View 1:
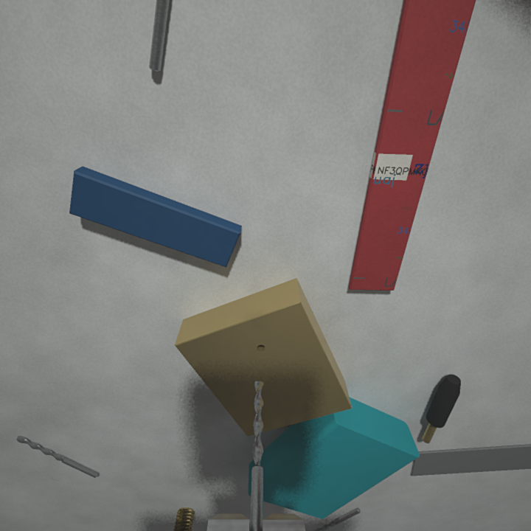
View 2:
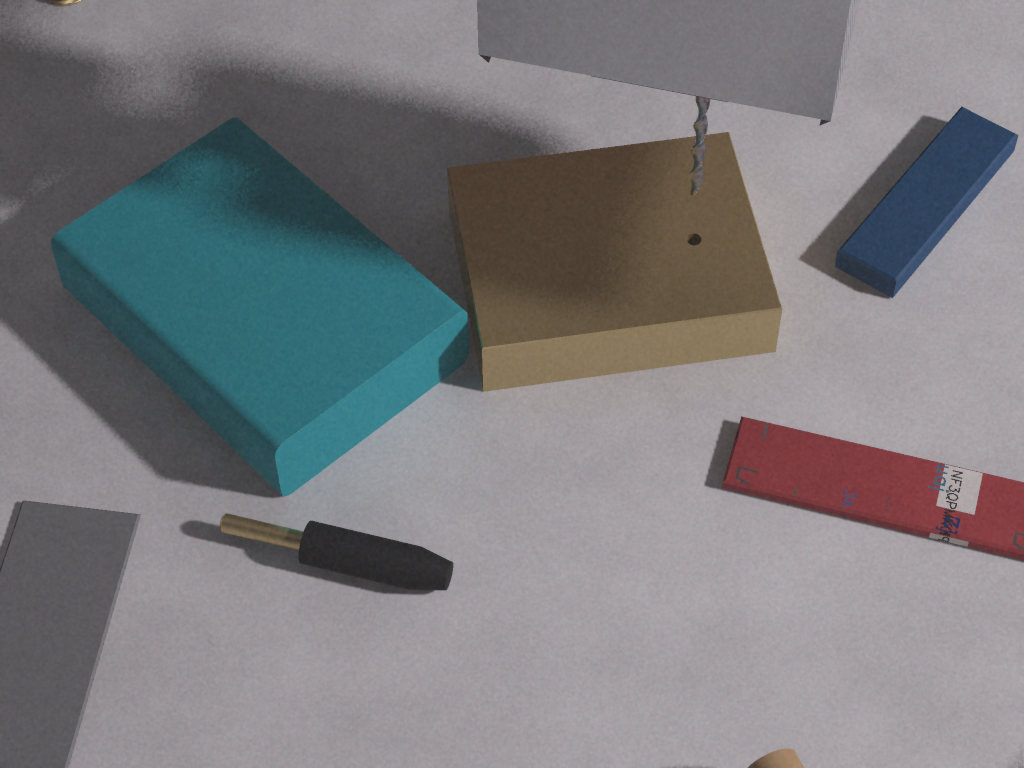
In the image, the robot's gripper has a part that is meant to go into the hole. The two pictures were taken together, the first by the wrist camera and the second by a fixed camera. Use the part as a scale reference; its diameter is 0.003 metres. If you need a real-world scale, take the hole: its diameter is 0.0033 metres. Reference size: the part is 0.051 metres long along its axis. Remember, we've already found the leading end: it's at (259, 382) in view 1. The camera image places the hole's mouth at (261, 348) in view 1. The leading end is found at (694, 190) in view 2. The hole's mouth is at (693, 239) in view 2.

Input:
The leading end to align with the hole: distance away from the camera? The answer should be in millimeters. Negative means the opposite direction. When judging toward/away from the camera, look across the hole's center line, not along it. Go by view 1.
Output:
-1
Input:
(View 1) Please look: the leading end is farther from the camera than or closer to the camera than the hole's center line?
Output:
farther
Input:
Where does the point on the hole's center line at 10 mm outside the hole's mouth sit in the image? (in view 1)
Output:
(260, 368)
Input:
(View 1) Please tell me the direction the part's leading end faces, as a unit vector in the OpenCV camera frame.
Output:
[0.00, -0.51, 0.86]
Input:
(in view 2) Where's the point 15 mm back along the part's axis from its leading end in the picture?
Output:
(698, 142)
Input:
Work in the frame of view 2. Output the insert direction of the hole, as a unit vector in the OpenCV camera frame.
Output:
[0.01, 0.58, 0.81]
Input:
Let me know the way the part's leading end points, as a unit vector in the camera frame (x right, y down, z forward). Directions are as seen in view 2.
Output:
[0.01, 0.58, 0.81]
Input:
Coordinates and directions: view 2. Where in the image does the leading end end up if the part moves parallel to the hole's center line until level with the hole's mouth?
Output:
(690, 237)
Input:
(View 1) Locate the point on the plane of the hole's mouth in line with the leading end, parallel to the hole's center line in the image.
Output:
(259, 349)
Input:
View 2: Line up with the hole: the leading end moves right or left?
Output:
right
